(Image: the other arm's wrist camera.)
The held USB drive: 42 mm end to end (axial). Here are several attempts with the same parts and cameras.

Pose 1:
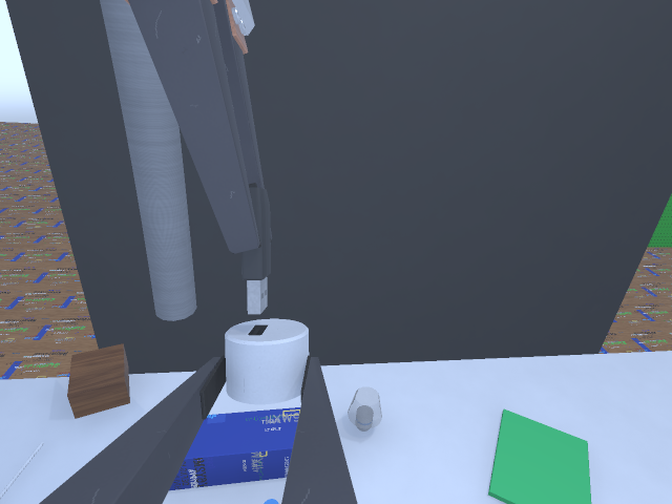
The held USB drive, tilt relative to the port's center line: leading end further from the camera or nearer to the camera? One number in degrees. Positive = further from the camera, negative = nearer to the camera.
0
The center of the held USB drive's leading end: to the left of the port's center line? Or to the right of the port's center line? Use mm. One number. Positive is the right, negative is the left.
0
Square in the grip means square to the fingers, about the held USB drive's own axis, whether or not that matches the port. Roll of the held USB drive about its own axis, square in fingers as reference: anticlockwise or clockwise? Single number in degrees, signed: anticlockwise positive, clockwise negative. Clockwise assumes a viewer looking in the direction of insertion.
0
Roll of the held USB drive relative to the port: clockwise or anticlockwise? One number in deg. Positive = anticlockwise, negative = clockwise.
0
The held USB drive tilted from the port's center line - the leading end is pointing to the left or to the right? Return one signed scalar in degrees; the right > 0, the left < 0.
0
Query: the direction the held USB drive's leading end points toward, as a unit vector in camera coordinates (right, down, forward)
[0.00, 1.00, 0.09]

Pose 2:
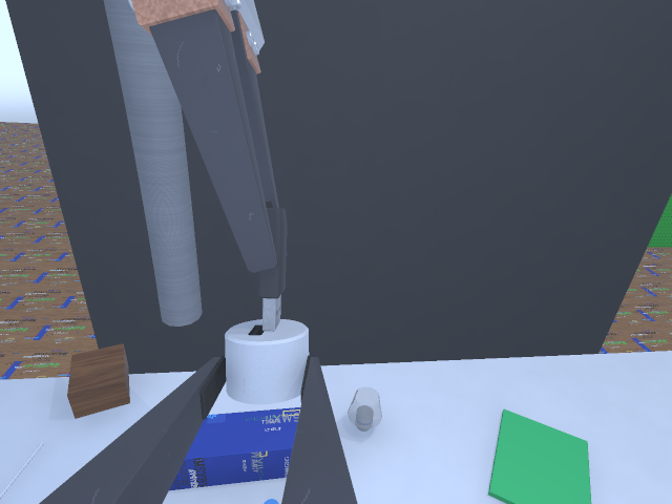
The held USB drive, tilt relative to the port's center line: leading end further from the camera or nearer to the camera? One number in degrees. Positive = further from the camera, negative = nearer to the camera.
2
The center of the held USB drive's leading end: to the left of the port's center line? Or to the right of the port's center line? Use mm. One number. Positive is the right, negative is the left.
5
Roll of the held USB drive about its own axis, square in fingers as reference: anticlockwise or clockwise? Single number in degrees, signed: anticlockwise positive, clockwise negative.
0
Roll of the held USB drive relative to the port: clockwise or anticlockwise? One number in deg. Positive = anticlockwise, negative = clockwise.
0
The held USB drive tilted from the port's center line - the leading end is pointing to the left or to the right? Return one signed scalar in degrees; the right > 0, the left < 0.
-2
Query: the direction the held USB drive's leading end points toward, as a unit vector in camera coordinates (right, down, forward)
[-0.05, 0.99, 0.11]

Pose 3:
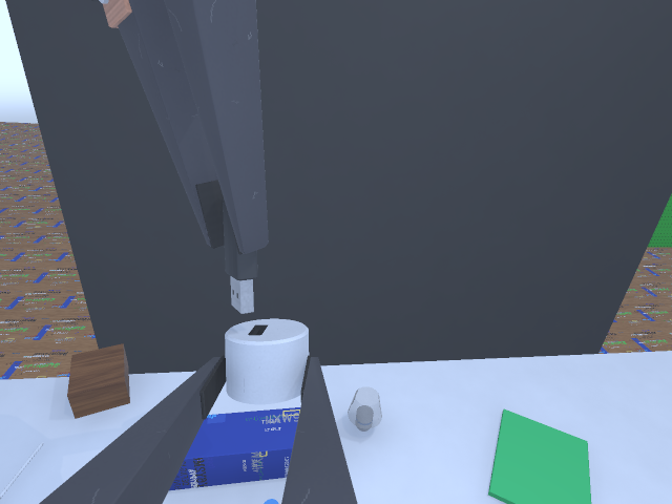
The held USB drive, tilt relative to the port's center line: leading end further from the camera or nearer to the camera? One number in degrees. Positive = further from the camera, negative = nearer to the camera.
3
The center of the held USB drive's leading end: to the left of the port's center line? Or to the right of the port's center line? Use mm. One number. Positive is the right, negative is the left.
-5
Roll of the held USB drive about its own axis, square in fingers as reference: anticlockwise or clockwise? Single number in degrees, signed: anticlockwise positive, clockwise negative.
-13
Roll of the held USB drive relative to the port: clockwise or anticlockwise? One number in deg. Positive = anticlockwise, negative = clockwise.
31
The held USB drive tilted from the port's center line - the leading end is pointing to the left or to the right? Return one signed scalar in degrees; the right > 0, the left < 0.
1
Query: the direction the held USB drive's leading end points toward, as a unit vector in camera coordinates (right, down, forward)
[0.00, 0.99, 0.15]

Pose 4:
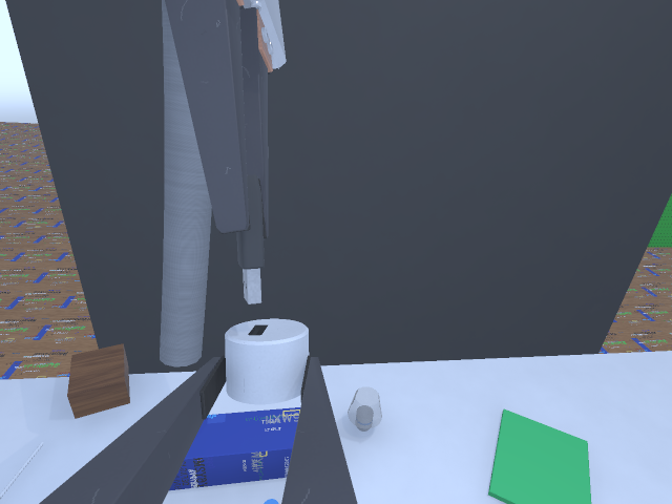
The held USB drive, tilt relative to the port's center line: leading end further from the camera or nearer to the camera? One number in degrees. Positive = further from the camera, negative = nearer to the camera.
-1
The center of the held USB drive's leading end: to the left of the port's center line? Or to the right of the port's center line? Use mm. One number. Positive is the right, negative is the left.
-2
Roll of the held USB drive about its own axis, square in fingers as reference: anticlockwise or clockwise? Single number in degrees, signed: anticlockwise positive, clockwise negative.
24
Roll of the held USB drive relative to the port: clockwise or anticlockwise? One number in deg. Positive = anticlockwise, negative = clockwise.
21
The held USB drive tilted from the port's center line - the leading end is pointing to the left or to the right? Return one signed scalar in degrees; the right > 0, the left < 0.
1
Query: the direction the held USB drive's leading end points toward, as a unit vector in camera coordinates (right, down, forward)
[0.03, 1.00, 0.08]

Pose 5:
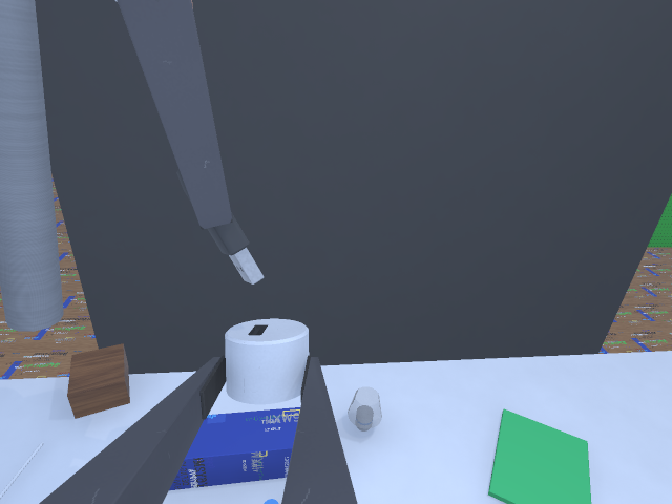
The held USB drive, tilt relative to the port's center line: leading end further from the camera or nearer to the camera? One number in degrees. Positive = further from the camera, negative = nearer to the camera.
5
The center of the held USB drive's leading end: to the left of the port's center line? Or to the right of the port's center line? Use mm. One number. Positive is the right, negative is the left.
-1
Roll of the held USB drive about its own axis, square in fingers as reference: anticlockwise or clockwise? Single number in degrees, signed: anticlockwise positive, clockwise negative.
10
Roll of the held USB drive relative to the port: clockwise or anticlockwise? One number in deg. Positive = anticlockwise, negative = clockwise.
28
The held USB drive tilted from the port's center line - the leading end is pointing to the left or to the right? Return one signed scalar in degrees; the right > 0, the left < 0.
28
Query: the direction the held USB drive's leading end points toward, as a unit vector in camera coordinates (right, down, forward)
[0.44, 0.86, 0.26]

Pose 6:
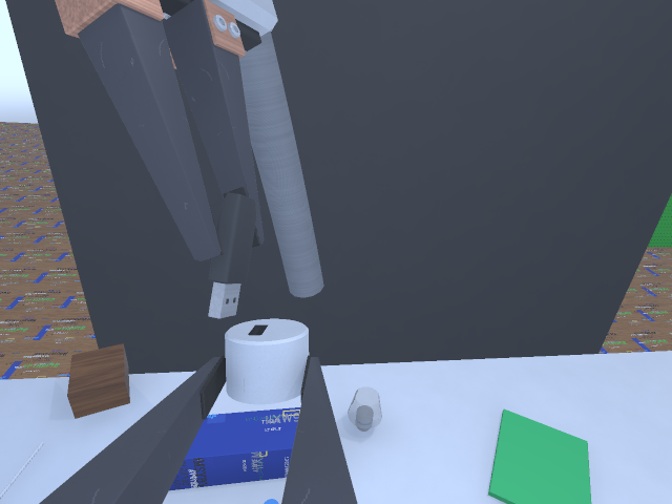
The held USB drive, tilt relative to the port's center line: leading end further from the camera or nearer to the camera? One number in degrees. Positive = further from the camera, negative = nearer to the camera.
-5
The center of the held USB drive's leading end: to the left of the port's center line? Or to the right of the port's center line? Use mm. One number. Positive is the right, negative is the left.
-12
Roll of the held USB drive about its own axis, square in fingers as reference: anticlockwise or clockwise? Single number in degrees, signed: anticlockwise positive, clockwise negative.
11
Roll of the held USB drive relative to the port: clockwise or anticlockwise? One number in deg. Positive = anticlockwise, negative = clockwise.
-12
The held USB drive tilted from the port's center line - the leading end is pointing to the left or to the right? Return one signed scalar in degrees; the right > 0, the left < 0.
-10
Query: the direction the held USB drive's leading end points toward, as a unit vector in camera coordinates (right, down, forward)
[-0.15, 0.99, -0.03]

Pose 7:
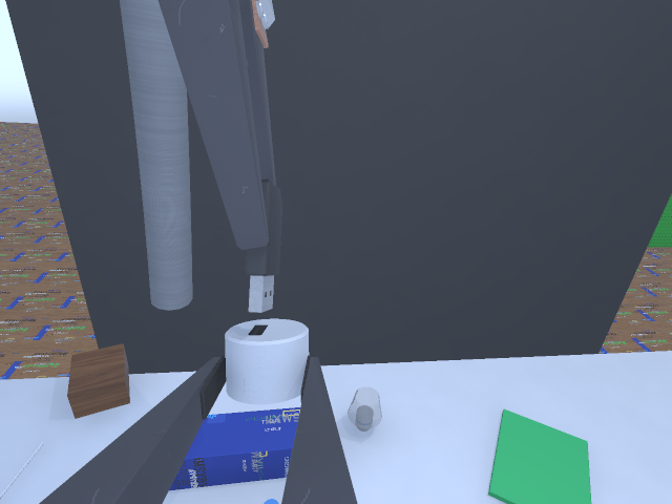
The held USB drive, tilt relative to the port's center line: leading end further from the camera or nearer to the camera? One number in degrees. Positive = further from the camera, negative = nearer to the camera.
-7
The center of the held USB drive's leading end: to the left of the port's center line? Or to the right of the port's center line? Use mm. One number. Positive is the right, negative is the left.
1
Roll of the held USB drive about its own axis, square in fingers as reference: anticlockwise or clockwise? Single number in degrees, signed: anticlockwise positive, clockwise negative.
-7
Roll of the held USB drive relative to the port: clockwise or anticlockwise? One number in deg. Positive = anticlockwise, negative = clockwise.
-7
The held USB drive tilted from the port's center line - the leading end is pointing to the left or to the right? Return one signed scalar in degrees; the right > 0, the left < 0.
-4
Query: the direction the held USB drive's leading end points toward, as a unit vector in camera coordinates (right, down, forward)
[-0.05, 1.00, -0.04]

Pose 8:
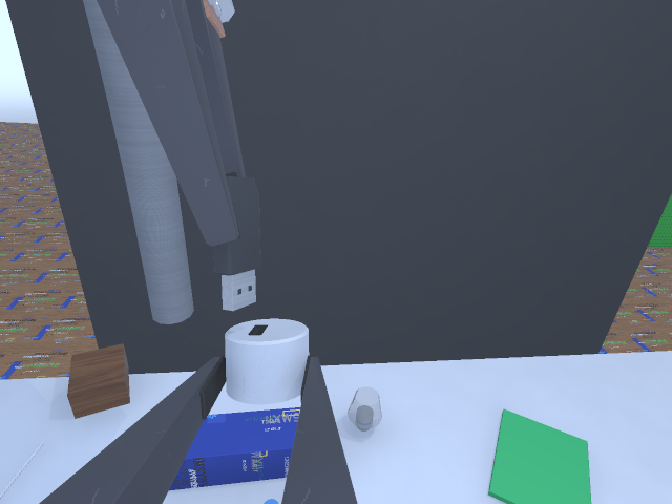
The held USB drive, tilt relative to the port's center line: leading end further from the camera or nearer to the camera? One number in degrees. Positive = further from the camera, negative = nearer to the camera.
2
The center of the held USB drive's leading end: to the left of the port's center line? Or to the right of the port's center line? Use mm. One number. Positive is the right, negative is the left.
-6
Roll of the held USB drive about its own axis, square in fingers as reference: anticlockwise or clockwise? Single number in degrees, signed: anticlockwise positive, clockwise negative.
-24
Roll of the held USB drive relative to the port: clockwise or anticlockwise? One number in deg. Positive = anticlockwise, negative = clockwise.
-24
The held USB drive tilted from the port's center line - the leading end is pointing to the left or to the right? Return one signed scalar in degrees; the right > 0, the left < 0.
0
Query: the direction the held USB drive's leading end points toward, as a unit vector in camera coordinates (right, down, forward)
[0.00, 0.99, 0.13]
